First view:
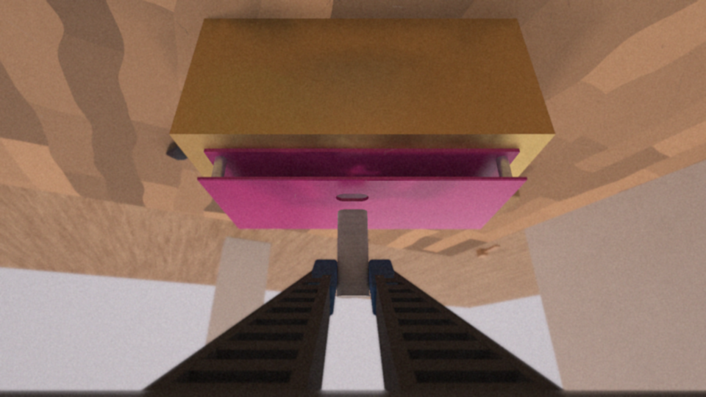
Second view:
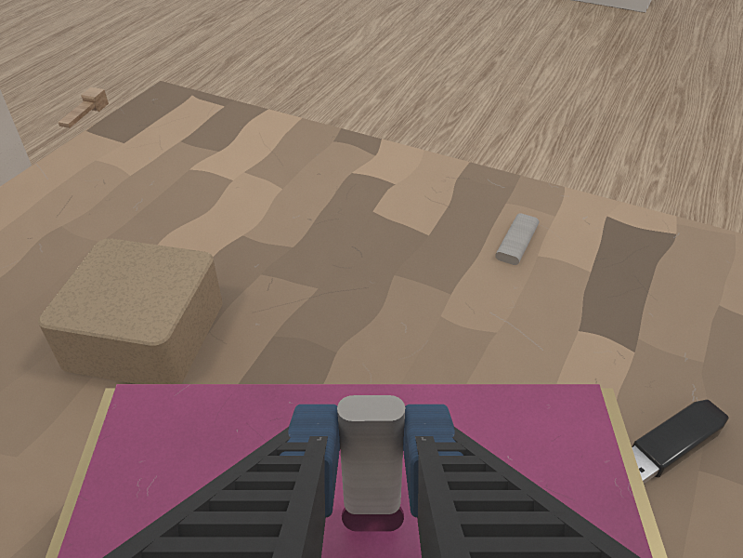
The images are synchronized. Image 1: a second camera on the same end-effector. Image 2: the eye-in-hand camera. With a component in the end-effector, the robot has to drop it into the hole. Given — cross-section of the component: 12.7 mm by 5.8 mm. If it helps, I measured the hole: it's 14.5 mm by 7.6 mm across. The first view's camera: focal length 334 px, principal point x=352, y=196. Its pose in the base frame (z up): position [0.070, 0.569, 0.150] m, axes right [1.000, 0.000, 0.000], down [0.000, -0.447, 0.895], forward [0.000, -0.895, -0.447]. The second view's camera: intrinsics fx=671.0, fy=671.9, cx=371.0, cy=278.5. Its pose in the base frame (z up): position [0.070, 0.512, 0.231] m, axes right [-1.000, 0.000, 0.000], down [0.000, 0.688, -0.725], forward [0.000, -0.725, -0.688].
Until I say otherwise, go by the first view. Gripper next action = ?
It's lined up and straight, so guide it straight in.

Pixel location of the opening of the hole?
x=352, y=197

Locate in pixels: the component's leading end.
x=352, y=212

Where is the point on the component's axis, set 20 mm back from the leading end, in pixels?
x=352, y=257

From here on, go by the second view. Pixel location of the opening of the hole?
x=372, y=515

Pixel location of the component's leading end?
x=372, y=502

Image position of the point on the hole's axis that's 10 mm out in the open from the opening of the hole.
x=372, y=494

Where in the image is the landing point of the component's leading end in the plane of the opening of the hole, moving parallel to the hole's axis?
x=372, y=517

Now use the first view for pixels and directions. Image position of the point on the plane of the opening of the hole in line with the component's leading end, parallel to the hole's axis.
x=352, y=197
